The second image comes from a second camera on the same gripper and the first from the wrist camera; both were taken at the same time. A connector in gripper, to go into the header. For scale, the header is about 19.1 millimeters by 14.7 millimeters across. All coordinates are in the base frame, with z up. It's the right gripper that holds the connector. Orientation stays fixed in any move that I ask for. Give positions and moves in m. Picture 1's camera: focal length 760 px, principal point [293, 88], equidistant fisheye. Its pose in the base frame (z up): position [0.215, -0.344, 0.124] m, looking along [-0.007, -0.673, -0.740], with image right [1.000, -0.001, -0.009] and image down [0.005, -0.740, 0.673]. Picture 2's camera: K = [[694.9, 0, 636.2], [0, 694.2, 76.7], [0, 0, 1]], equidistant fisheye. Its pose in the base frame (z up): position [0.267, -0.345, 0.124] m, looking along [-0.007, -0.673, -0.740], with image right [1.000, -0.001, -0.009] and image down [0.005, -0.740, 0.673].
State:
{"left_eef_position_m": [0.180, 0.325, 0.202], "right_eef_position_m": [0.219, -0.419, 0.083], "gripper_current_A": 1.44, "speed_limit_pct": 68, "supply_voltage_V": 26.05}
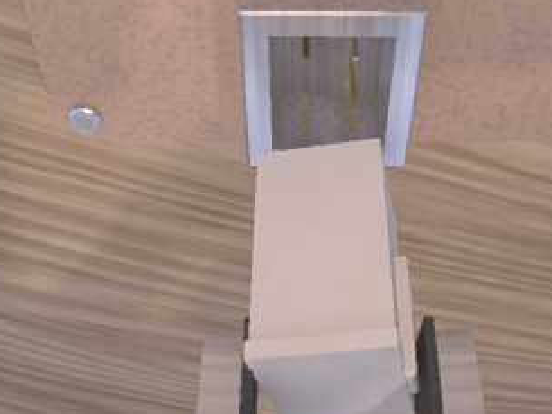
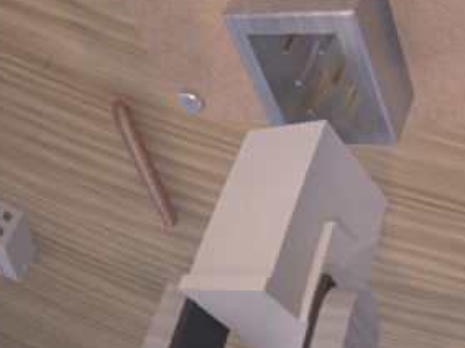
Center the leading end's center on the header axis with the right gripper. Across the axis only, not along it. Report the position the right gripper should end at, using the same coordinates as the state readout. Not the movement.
[0.219, -0.409, 0.083]
